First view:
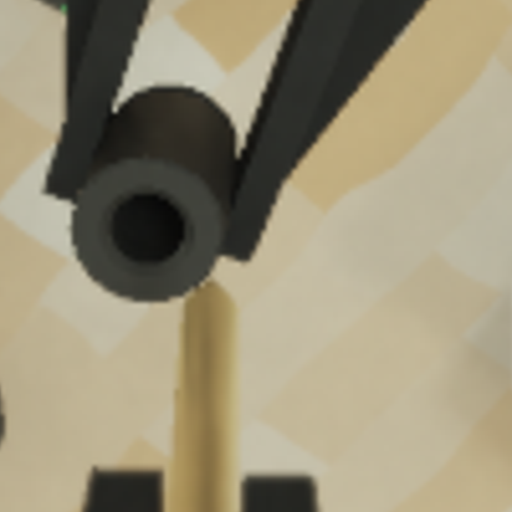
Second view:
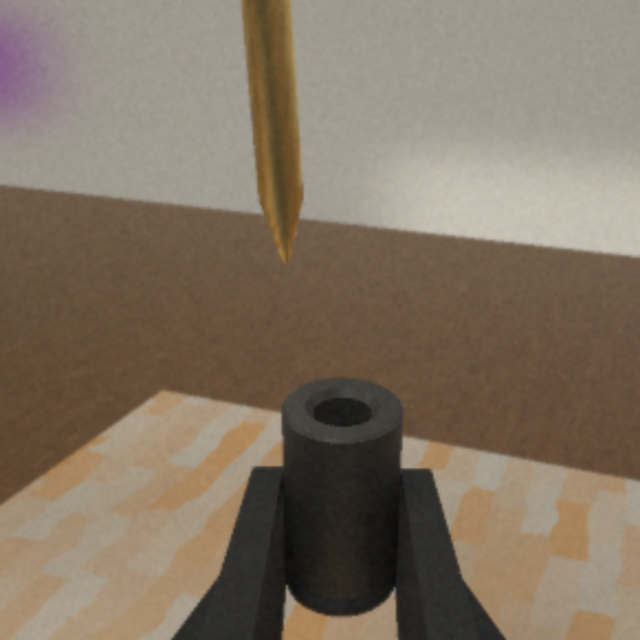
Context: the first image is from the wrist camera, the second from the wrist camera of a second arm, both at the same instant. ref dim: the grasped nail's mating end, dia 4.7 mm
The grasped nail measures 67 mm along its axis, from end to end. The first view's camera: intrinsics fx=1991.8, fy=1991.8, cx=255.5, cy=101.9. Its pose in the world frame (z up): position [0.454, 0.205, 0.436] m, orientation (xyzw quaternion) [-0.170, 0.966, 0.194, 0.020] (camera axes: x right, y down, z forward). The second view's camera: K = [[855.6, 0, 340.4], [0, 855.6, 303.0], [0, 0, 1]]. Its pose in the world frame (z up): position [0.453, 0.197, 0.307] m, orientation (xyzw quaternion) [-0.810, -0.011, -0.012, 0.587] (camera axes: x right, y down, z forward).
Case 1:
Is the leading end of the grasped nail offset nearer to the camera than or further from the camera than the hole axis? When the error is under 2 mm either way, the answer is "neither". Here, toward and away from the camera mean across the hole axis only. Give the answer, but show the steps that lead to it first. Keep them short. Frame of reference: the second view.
The second view: tip at (285, 261), hole at (342, 406)
The first view: tip at (210, 282), hole at (146, 232)
Let g be the gap along the axis, d the offset away from the second view's camera, and s the offset to the right in the second view
s ≈ -6.5 mm
In the second view it looks 15.4 mm out along the axis: 0.85 g + 0.52 d + 0.02 s = 15.4
In the first view it looks 2.6 mm out along the axis: 0.35 g + 0.94 d - 0.02 s = 2.6
Solving: g = 21.6 mm, d = -5.4 mm
Answer: Nearer
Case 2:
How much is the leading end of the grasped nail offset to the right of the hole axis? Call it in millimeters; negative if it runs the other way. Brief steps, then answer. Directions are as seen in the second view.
Tip at (285, 261), hole at (342, 406)
Gap along the axis ≈ 21.4 mm
Pushed straight in, it lands at (289, 430)
Its miss has a component of 53.5 px to the left
Scale that way ≈ 8.27 px/mm
Offset = 53.5 / 8.27 = 6.5 mm
Answer: -6.5
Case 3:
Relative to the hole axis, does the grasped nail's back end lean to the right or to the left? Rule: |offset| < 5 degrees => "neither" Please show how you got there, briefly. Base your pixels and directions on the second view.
Tip at (285, 261)
20 mm back along its center line: (271, 72)
If it were straight, that would be at (282, 71)
The difference has a component of 10.9 px to the left
At about 10.25 px/mm, that's 10.9 / 10.25 = 1.1 mm
Its back end leans asin(1.1 / 20) = 3° that way, so its tip points to the right
Answer: neither
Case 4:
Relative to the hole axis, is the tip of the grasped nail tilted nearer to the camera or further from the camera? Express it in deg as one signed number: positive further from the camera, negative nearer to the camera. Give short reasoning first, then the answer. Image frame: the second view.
Tip at (285, 261)
20 mm back along its center line: (271, 72)
If it were straight, that would be at (282, 71)
The difference has a component of 0.4 px nearer to the camera
At about 1.78 px/mm, that's 0.4 / 1.78 = 0.2 mm
Its back end leans asin(0.2 / 20) = 1° that way, so its tip points further from the camera
Answer: 1
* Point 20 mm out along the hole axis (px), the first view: (124, 309)
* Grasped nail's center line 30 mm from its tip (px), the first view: (204, 435)
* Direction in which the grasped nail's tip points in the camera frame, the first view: [-0.01, -0.28, 0.96]
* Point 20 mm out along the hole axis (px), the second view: (344, 255)
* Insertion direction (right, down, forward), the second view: [-0.01, 0.91, 0.42]
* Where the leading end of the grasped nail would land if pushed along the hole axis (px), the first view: (225, 202)
